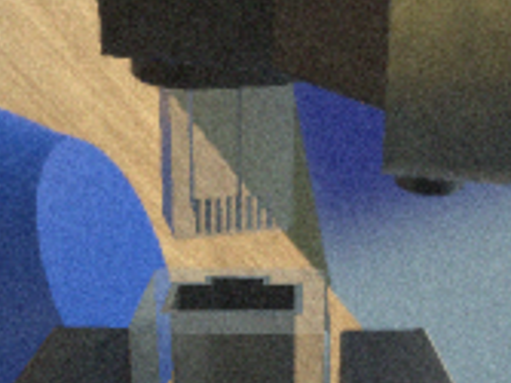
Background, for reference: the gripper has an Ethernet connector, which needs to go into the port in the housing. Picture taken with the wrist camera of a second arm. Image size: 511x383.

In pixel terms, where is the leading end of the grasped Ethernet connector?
(226, 224)

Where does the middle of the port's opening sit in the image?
(234, 298)

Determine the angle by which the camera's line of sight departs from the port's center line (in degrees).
69°

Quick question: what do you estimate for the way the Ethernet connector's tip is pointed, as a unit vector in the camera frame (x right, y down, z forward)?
[-0.01, 0.96, 0.29]

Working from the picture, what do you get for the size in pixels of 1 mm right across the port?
10.1

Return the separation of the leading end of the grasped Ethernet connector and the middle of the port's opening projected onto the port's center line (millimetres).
6.9 mm

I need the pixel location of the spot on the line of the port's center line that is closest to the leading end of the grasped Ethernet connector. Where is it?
(232, 230)

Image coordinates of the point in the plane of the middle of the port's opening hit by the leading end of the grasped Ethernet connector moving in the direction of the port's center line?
(227, 289)

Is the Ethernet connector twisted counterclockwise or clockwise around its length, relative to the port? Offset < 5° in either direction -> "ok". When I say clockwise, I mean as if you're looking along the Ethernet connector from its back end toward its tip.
counterclockwise

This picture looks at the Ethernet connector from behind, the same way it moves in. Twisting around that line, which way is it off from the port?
Counterclockwise.

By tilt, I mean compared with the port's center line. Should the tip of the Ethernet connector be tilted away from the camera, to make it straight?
No

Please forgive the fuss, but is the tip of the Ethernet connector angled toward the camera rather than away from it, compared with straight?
No

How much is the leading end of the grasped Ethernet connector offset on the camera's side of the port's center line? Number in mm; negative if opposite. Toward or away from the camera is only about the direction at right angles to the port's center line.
-2.3

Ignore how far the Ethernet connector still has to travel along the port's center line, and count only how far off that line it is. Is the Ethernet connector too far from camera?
Yes
